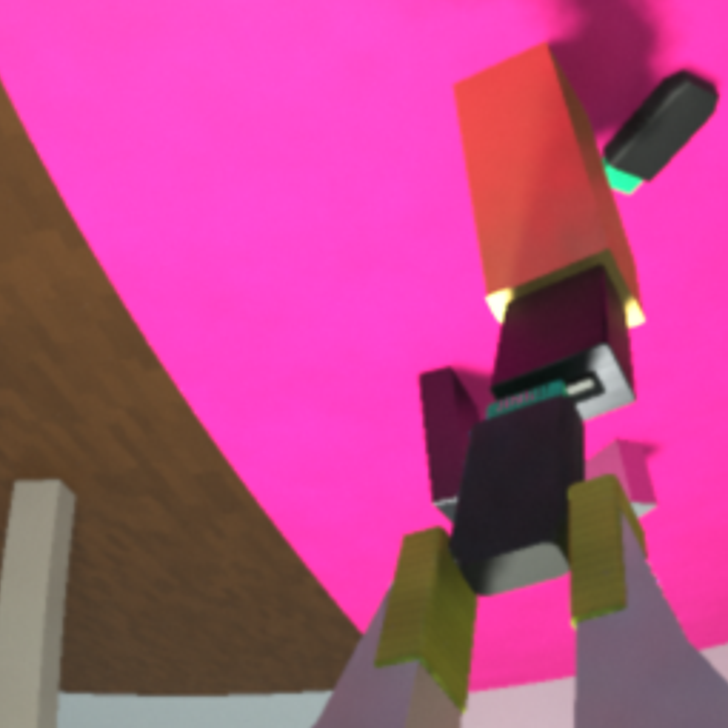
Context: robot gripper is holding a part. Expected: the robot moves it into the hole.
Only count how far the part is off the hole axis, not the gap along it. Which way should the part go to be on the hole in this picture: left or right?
right
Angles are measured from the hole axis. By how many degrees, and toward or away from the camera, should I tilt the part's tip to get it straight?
2 degrees, toward the camera.
